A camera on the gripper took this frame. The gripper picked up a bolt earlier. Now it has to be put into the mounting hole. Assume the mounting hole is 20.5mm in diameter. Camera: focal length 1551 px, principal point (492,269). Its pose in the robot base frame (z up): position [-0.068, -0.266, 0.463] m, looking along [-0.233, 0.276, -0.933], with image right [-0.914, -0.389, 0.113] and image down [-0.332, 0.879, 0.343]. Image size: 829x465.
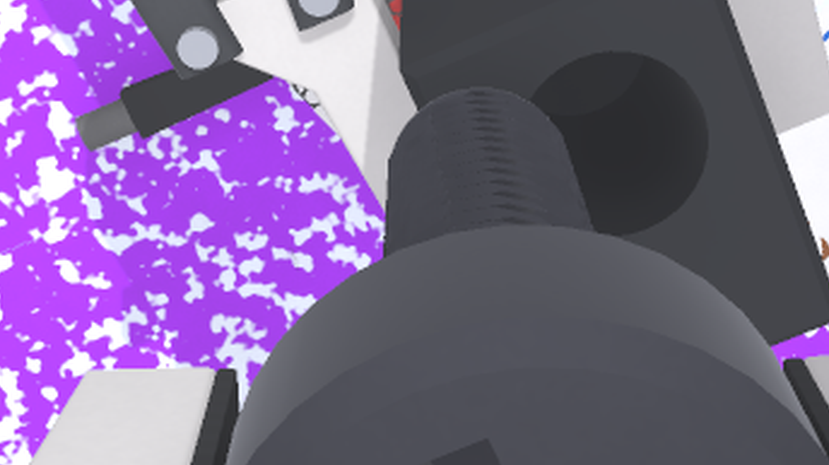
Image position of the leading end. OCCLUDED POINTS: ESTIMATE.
(479,174)
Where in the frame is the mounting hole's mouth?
(612,145)
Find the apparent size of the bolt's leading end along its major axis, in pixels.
170 px
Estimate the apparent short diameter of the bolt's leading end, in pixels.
161 px
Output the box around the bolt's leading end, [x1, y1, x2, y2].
[393, 91, 564, 253]
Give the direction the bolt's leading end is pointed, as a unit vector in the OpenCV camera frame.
[-0.05, -0.37, 0.93]
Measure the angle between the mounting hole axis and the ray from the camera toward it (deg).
18°
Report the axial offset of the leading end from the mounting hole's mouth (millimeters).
0 mm
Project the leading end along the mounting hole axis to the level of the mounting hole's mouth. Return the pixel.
(479,173)
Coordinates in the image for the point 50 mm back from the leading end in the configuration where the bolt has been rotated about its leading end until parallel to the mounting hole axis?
(504,377)
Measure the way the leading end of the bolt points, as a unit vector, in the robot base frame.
[-0.05, -0.05, -1.00]
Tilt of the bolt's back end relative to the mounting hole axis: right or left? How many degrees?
0°
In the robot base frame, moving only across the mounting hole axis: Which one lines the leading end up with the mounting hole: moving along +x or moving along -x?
-x
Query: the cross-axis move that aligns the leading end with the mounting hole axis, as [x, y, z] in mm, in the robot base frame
[-11.9, -8.2, 1.0]
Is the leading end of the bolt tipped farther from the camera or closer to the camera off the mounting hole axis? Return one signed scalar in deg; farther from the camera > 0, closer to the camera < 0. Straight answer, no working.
0
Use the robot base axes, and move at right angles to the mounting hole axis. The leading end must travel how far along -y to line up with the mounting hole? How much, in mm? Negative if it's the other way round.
+8
